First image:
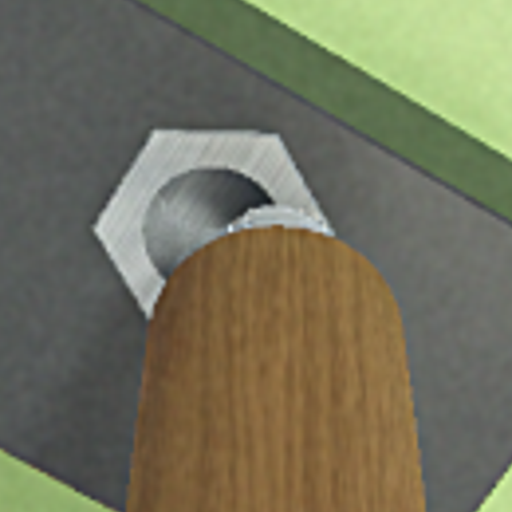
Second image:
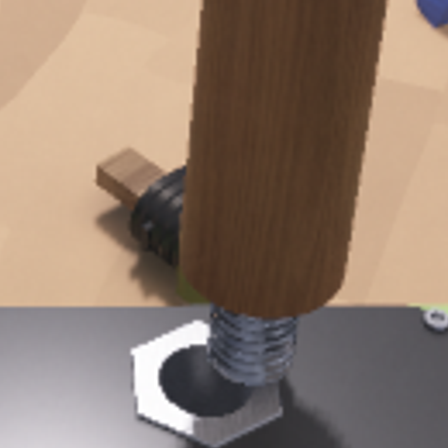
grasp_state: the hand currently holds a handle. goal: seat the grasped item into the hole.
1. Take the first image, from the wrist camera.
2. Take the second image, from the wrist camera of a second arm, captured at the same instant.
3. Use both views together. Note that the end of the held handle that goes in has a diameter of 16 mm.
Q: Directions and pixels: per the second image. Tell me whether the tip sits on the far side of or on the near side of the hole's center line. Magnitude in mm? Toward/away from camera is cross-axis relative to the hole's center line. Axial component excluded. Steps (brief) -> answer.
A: The second image: tip at (249, 354), hole at (205, 380)
The first image: tip at (275, 264), hole at (212, 232)
Let g be the gap along the axis, d the offset away from the second image's camera, and s the offset to the right in the second image
s ≈ 7.3 mm
In the second image it looks 5.4 mm out along the axis: 0.67 g + 0.75 d - 0.02 s = 5.4
In the first image it looks 3.1 mm out along the axis: 0.36 g - 0.74 d + 0.57 s = 3.1
Solving: g = 4.3 mm, d = 3.5 mm
=> 3.5 mm to the far side
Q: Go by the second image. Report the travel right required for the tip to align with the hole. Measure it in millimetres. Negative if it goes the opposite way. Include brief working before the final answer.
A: Tip at (249, 354), hole at (205, 380)
Gap along the axis ≈ 4.3 mm
Pushed straight in, it lands at (247, 371)
Its miss has a component of 41.0 px right
Scale that way ≈ 5.59 px/mm
Offset = 41.0 / 5.59 = 7.3 mm
=> -7.3
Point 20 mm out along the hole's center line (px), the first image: (206, 295)
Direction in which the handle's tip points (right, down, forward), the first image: [0.00, -0.30, 0.95]
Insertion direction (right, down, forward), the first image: [0.00, -0.30, 0.95]
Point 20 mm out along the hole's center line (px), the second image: (212, 301)
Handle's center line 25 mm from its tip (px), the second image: (262, 254)
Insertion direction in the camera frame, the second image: [0.02, 0.81, 0.59]
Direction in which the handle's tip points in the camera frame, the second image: [0.02, 0.81, 0.59]
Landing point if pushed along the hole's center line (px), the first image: (275, 251)
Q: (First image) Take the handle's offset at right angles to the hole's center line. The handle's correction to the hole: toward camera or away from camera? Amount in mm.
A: Toward camera, 2.0 mm.
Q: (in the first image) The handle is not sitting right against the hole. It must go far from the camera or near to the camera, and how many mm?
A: Near to the camera, by 2.0 mm.
